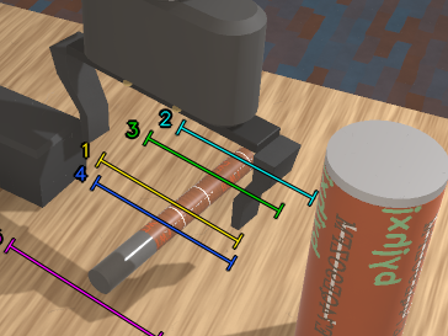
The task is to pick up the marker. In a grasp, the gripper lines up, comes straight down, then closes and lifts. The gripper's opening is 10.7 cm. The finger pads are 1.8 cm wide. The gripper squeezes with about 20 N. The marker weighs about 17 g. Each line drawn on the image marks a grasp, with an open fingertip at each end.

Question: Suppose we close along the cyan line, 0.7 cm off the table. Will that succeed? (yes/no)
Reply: yes
